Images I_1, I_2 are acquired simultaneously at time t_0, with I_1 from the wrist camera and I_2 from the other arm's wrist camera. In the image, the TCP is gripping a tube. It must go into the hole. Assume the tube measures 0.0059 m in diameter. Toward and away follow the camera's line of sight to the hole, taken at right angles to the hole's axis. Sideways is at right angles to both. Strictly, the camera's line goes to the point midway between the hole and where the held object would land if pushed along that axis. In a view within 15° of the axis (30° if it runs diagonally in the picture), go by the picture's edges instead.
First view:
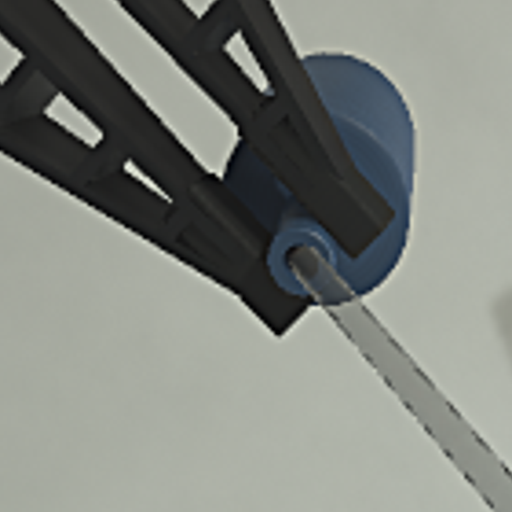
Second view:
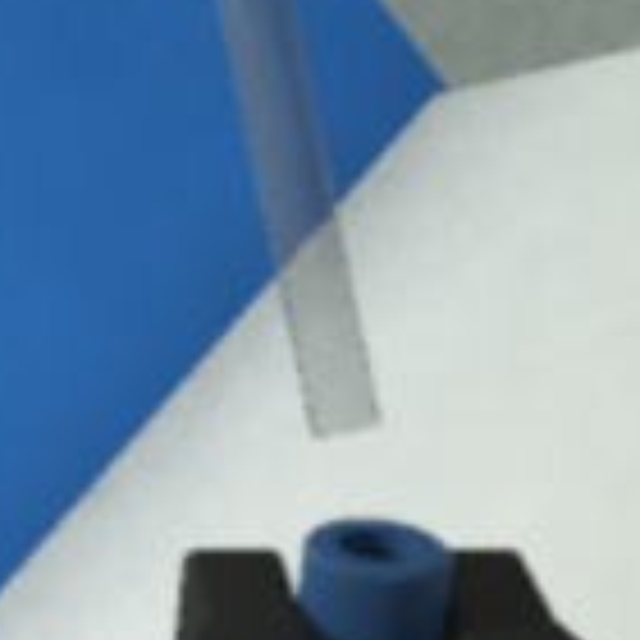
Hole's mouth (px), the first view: (300, 263)
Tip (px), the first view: (304, 261)
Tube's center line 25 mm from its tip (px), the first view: (361, 327)
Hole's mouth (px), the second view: (377, 545)
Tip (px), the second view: (347, 432)
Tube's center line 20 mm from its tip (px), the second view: (296, 198)
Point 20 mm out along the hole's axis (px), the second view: (406, 322)
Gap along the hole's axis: 10.9 mm
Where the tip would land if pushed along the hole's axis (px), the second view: (333, 551)
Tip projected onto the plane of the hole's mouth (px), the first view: (309, 243)

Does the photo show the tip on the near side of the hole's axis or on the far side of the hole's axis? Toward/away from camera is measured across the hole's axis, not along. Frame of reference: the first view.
Near side

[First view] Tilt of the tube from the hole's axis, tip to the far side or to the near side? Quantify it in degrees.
0.1° to the near side

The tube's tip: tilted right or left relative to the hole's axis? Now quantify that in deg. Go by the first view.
28.9° left

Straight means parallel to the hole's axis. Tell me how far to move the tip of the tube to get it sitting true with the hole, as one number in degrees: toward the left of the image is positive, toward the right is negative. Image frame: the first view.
-28.9°

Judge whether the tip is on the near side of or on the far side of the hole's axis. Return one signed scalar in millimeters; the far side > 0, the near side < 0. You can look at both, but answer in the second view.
-2.4

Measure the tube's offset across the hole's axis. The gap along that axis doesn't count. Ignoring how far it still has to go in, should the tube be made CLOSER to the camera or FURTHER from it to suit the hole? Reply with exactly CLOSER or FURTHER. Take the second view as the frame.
FURTHER

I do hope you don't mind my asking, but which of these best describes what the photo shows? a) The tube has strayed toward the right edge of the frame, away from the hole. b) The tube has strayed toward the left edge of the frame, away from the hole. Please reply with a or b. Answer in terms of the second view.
b

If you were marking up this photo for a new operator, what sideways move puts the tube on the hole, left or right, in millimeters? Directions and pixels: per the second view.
Right, 3.6 mm

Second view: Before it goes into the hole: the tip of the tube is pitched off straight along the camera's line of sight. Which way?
Toward the lens
